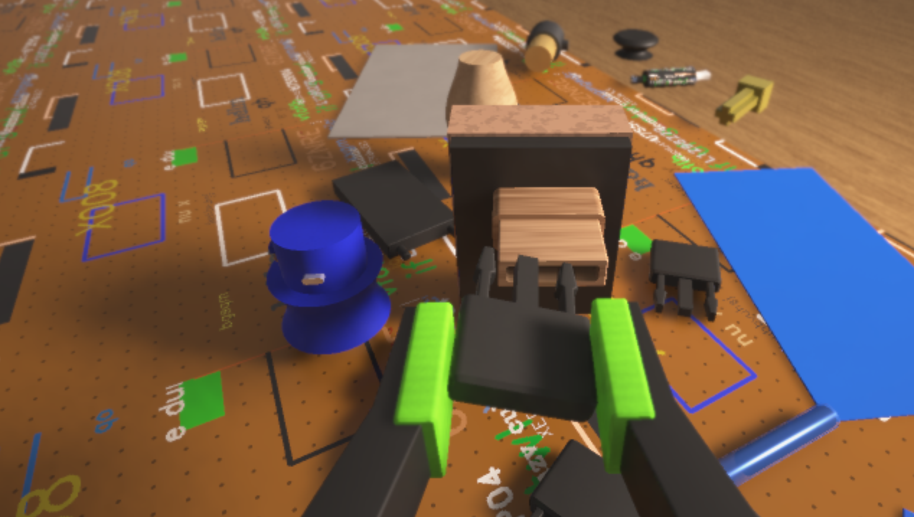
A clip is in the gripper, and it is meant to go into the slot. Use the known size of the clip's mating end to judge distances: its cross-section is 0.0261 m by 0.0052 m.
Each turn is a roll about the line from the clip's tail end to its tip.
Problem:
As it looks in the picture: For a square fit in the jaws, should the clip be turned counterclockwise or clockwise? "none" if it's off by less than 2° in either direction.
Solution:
Counterclockwise
